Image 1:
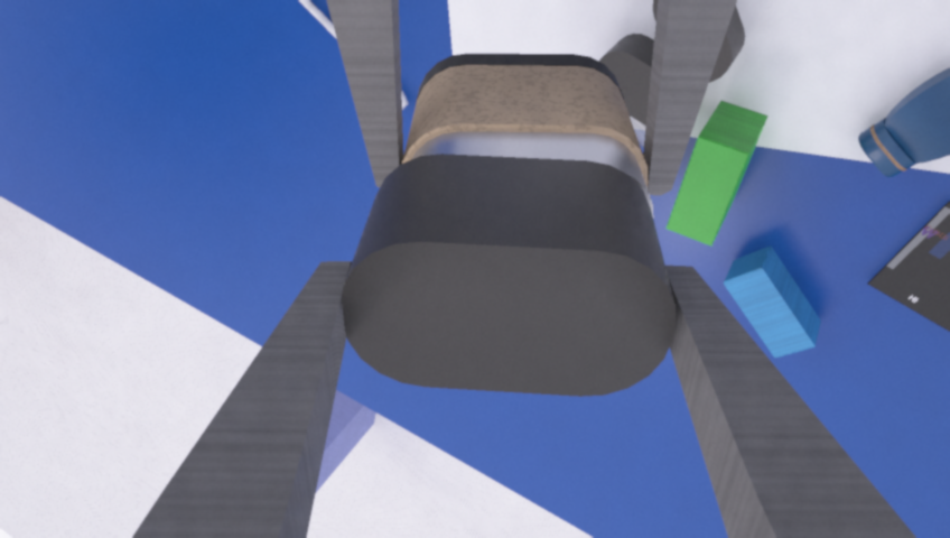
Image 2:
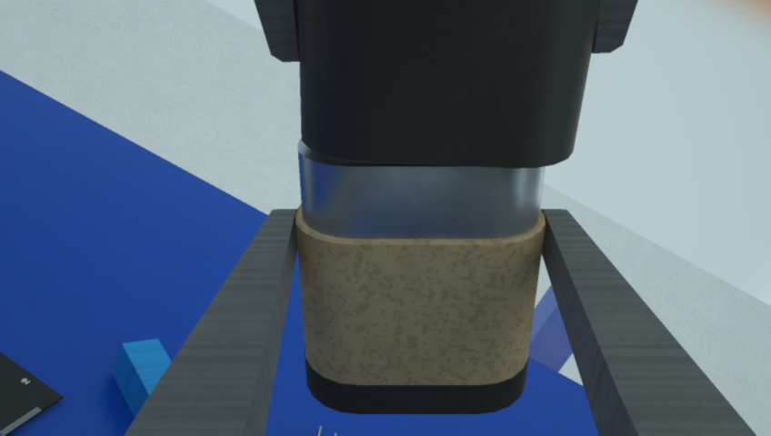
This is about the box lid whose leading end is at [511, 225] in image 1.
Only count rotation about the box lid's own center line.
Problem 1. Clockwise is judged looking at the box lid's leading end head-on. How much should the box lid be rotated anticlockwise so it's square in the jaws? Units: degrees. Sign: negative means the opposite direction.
0
